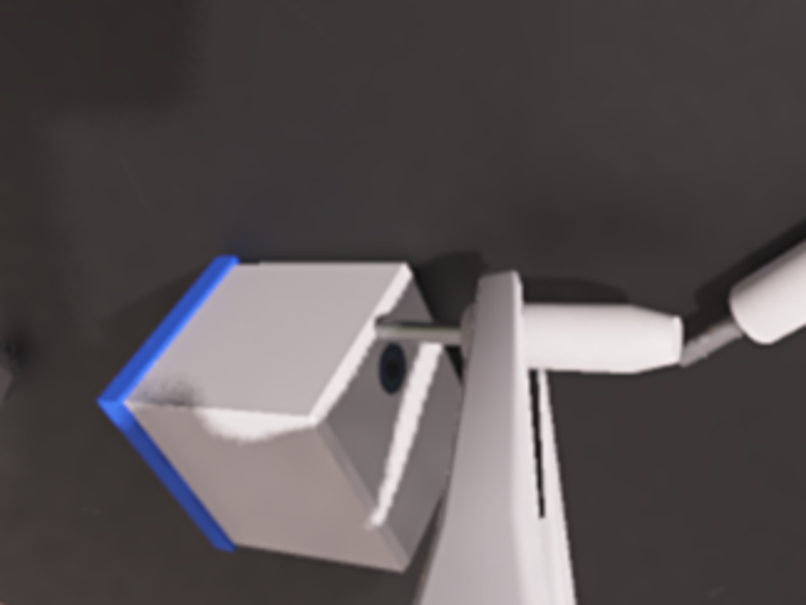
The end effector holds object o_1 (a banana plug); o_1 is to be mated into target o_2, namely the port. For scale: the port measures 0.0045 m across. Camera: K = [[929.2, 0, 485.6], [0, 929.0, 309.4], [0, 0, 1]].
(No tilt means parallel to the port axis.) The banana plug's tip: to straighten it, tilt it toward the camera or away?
Away, by 3°.
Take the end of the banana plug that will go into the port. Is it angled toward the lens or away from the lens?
Toward the lens
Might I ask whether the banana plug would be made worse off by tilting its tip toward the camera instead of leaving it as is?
Yes
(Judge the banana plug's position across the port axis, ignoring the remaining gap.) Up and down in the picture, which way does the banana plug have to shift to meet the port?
Down
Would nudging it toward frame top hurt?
Yes
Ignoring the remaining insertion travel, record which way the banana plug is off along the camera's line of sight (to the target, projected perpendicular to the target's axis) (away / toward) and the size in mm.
Toward, 7 mm
